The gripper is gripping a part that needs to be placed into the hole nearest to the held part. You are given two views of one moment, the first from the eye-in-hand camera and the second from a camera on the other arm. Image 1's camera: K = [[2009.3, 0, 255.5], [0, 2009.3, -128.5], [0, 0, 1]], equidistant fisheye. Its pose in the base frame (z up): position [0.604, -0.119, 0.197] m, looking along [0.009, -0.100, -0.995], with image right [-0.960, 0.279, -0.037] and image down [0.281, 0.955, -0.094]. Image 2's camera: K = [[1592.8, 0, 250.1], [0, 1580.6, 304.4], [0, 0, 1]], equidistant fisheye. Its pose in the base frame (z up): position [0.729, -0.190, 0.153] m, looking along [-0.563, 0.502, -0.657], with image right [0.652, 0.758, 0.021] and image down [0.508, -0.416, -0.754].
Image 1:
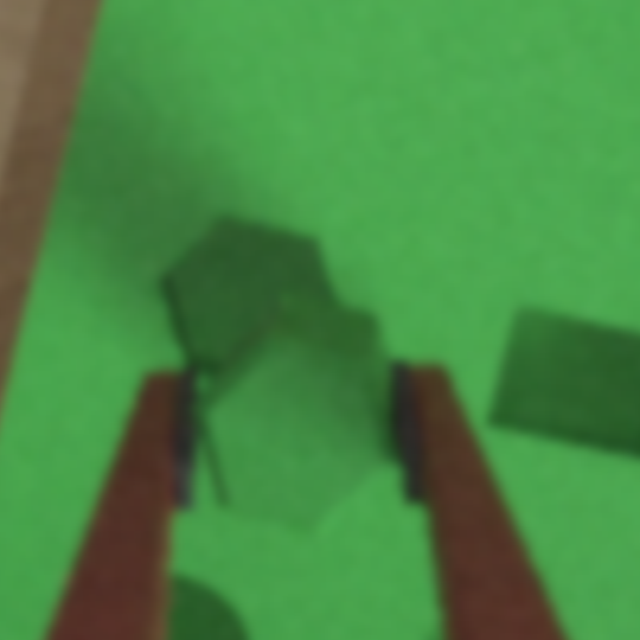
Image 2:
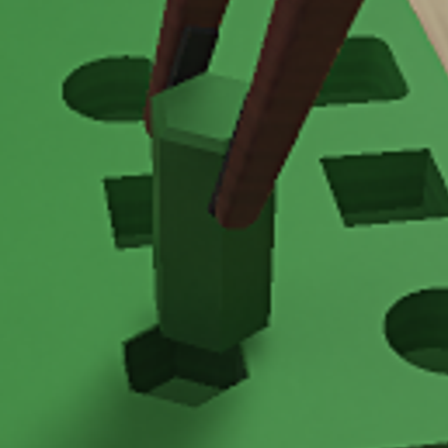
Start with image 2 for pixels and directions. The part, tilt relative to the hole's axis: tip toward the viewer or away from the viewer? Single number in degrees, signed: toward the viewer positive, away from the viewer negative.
-2.3

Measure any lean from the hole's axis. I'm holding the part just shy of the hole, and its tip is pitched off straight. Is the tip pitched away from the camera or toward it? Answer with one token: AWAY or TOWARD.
AWAY

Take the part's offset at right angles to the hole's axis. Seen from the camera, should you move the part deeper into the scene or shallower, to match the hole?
Shallower

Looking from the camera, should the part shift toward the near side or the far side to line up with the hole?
Near side

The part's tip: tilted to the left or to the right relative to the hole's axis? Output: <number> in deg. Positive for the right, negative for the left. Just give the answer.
-0.4
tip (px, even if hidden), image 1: [316, 373]
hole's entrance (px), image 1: [250, 305]
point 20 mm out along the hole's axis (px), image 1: [240, 335]
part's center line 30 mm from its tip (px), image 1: [296, 431]
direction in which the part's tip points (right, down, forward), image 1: [0.08, 0.10, 0.99]
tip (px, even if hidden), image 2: [211, 315]
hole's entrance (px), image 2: [184, 359]
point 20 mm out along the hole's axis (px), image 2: [183, 233]
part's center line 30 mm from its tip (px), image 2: [214, 128]
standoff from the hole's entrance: 0.4 mm
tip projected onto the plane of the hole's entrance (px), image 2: [211, 318]
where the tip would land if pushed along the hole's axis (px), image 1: [316, 372]

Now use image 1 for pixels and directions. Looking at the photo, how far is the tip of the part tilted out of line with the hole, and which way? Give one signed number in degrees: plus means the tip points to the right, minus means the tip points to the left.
2.3°

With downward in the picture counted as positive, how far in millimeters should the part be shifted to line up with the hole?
-6.1 mm

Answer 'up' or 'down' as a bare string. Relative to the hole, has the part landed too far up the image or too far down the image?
down
